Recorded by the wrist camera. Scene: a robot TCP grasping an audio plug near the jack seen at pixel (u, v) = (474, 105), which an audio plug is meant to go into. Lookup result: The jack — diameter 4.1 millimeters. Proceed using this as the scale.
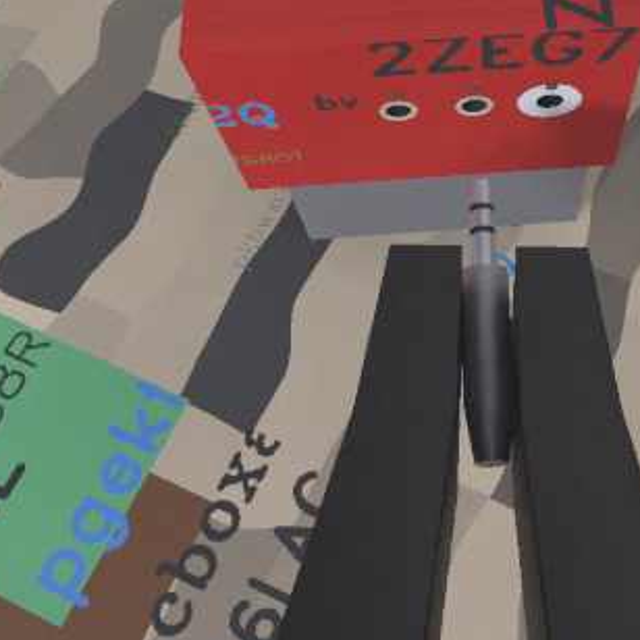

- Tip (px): (480, 181)
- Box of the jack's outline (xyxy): [461, 99, 487, 112]
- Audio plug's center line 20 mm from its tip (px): (485, 315)
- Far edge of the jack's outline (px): (474, 112)
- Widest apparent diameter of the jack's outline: 26 px
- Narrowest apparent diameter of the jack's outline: 13 px

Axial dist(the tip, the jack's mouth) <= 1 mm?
No
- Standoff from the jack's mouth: 16.1 mm
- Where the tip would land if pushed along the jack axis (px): (473, 85)
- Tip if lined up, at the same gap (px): (481, 198)

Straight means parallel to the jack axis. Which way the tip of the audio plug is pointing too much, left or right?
It points too much to the right.

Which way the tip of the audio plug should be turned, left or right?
It should be turned to the left.

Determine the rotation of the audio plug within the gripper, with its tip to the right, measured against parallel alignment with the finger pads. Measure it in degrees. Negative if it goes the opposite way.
-2.9

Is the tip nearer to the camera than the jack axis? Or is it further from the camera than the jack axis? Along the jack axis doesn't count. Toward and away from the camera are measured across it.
Nearer

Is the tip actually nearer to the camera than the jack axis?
Yes
